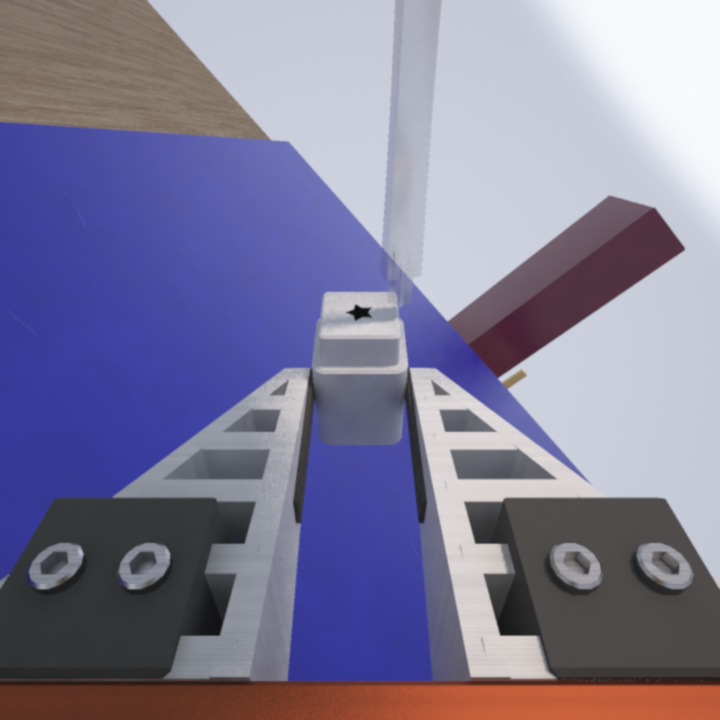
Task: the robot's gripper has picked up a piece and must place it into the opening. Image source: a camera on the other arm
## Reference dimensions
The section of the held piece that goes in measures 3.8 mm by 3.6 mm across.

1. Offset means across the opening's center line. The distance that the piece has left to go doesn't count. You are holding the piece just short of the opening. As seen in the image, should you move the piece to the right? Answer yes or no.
No

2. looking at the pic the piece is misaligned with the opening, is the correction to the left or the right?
to the left

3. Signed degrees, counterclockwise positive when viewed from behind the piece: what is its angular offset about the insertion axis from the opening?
+16.6

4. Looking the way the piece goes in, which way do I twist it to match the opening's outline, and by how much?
Clockwise, 16.6°

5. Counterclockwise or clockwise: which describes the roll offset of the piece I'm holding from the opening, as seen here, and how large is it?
Counterclockwise, 16.6°.
